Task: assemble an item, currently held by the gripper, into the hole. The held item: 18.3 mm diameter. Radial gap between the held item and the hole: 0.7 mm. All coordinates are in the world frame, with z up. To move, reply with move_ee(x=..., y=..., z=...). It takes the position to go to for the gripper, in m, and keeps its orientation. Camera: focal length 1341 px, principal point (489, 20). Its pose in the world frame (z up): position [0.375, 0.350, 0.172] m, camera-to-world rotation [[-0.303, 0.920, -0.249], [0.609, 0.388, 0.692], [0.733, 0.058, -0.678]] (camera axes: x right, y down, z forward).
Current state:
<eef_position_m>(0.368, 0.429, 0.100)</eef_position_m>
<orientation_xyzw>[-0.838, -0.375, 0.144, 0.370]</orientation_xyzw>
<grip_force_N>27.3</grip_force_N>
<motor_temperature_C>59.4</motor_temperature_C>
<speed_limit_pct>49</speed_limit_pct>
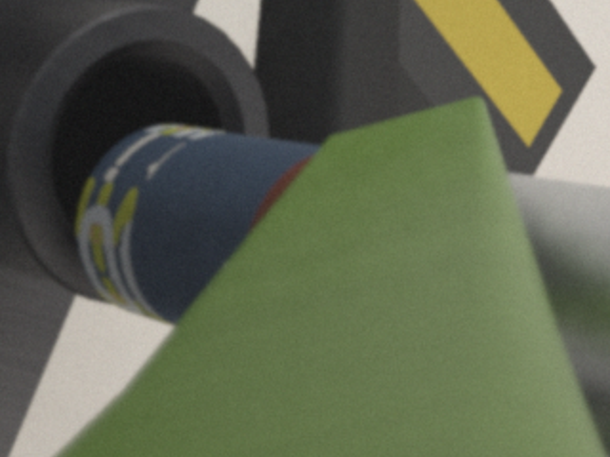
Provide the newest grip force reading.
27.3 N
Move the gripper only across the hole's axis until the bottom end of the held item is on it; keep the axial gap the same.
move_ee(x=0.362, y=0.427, z=0.100)
